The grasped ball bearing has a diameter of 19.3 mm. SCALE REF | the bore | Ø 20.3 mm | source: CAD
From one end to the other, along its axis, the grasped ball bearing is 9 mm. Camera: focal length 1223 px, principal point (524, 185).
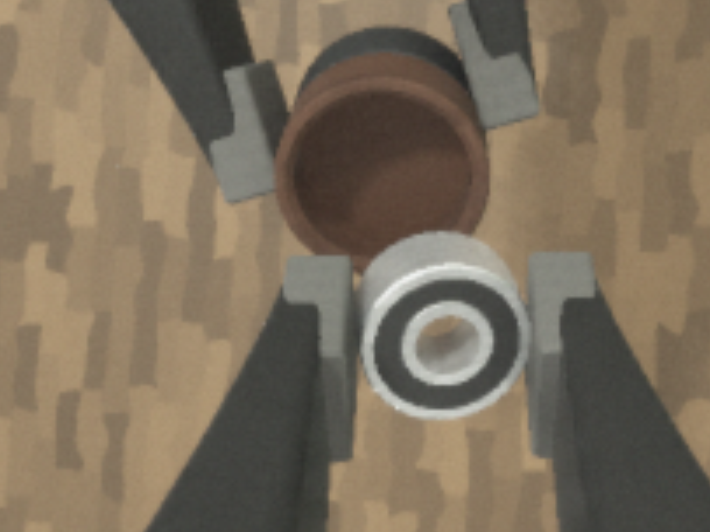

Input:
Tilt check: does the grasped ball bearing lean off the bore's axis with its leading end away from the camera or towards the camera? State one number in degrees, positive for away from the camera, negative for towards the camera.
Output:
+1
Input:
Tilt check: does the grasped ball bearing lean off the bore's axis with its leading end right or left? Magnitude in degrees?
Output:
Left, 8°
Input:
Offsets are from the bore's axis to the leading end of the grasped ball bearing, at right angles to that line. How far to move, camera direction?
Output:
15 mm toward the camera.
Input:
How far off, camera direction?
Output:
15 mm too far from the camera.
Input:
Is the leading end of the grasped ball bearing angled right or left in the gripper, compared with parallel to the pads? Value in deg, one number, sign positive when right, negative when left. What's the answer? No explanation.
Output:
-9
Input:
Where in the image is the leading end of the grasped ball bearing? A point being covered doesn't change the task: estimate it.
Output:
(435, 307)
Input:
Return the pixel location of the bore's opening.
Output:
(382, 182)
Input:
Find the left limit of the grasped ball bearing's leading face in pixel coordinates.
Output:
(352, 309)
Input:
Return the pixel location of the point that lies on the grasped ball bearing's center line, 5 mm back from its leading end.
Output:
(441, 327)
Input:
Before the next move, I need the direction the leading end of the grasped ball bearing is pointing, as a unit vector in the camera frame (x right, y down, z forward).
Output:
[-0.21, -0.36, 0.91]
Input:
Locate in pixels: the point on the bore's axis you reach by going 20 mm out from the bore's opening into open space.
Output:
(374, 257)
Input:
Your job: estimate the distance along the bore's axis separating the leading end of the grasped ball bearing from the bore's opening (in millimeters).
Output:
2 mm
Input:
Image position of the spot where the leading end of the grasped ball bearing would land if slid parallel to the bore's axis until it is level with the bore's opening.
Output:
(435, 298)
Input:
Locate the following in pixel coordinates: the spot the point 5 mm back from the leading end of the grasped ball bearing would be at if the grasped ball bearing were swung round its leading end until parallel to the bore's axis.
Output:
(435, 328)
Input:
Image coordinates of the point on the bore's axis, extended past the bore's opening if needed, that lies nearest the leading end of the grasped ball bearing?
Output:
(381, 190)
